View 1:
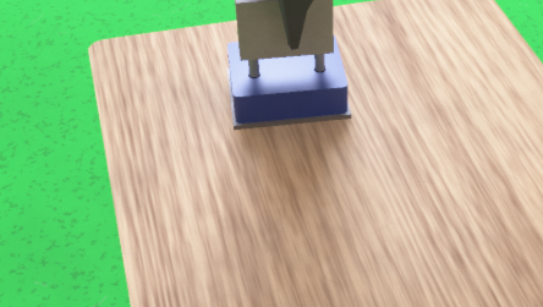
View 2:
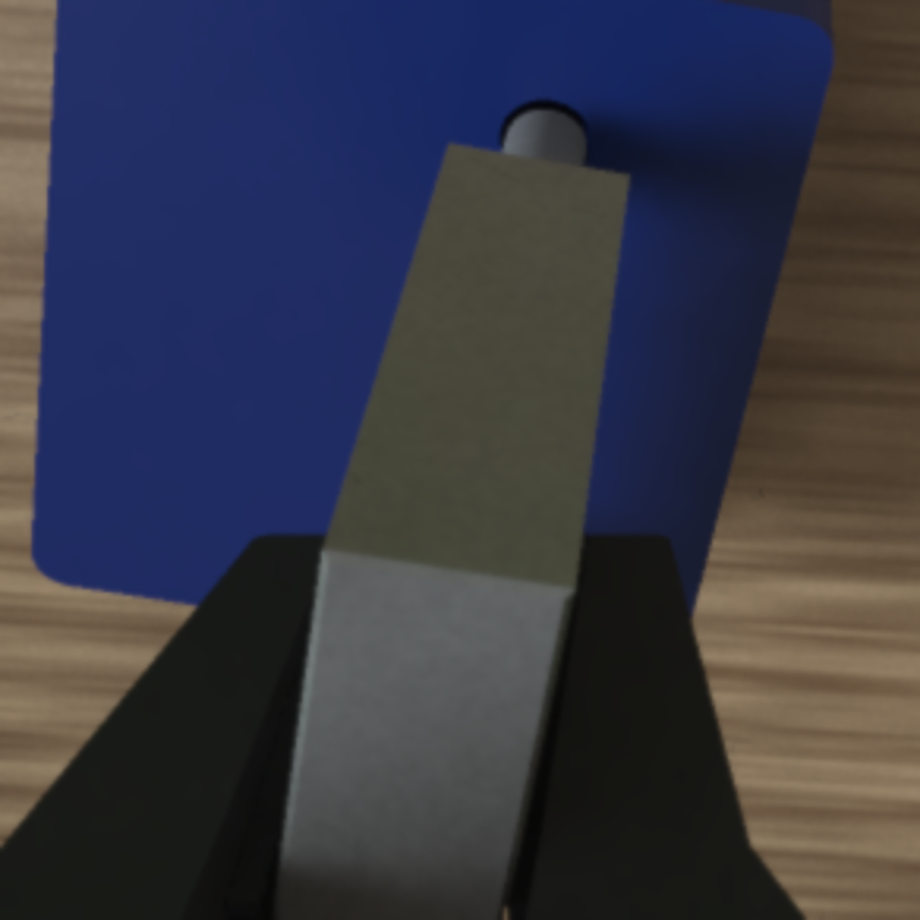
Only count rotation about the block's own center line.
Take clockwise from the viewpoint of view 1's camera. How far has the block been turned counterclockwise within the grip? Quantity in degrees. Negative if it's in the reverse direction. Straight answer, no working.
-12
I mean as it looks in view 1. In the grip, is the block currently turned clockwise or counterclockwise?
clockwise
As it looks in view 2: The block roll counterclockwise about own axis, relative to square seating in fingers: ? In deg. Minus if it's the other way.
-12
